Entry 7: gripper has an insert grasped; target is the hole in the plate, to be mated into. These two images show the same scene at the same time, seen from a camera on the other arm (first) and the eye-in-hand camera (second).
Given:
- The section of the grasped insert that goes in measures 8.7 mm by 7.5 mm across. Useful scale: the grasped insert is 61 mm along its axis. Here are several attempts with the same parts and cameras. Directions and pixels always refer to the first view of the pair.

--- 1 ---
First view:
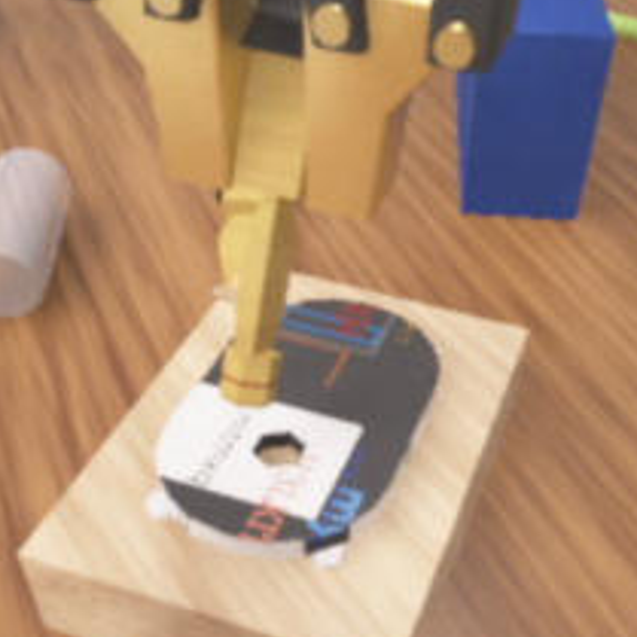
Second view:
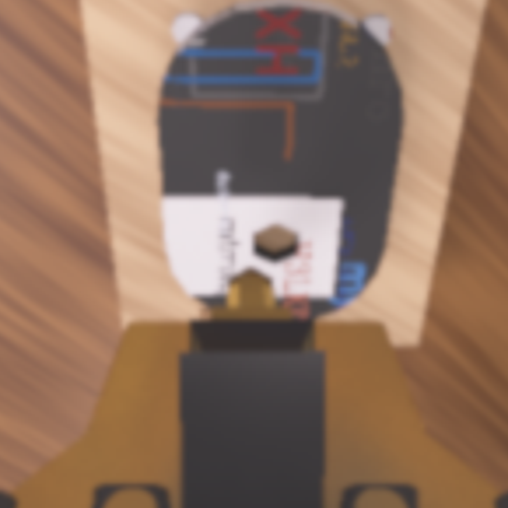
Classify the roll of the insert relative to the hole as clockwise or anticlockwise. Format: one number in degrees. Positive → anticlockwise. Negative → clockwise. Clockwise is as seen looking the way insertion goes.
1
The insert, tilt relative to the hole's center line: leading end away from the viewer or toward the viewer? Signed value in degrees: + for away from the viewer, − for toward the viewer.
-25
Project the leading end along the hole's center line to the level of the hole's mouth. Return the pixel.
(250, 448)

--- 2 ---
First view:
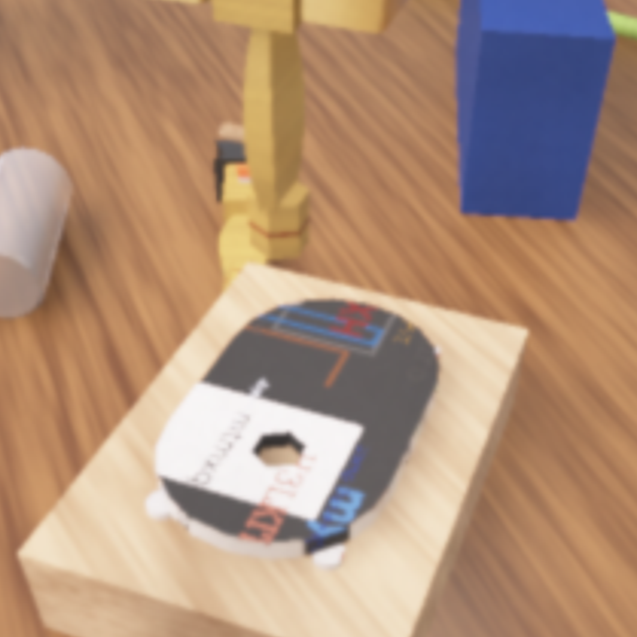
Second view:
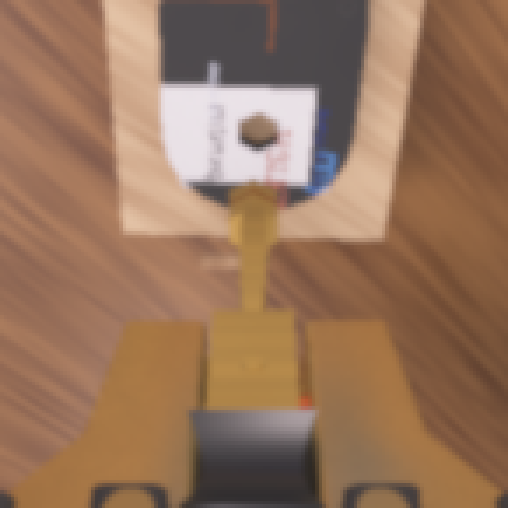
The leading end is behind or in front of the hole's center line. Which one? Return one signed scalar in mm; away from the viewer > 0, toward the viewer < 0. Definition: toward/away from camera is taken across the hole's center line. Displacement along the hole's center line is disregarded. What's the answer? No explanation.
6.7
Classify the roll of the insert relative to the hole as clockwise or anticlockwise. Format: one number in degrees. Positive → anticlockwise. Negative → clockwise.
2
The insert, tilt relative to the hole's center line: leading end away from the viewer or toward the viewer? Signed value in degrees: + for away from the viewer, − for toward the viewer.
0
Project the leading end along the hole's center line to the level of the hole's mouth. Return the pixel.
(287, 421)

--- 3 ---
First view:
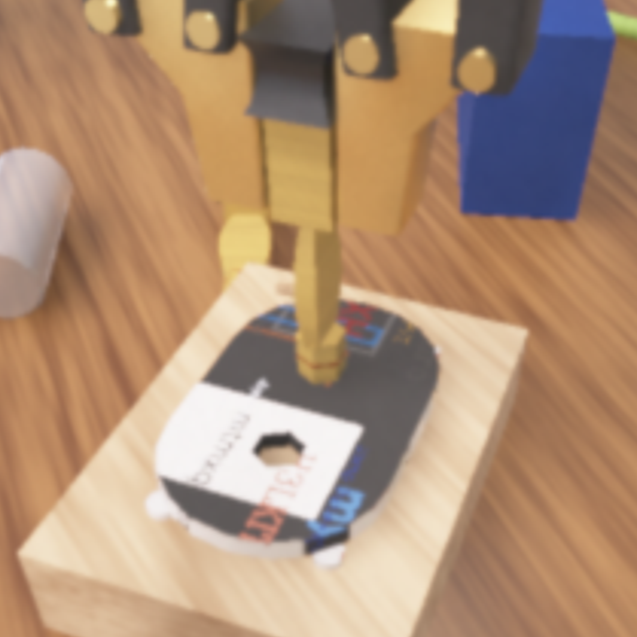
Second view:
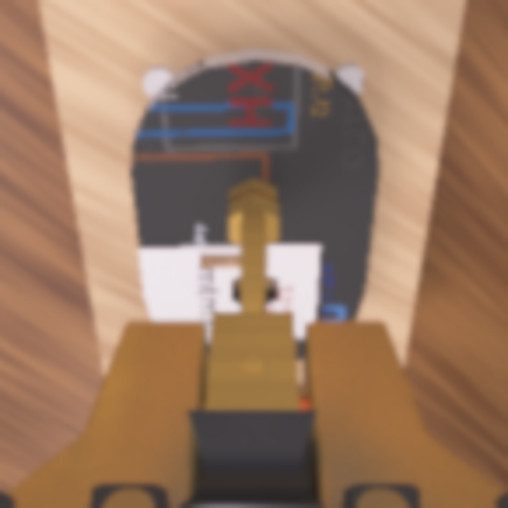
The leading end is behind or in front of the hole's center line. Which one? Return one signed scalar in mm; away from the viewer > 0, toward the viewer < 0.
19.1
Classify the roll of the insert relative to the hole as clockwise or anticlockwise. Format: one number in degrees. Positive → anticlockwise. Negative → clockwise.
0
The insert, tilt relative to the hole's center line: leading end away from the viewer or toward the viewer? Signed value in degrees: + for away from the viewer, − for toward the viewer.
-1
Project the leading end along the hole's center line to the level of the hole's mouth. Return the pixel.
(322, 374)
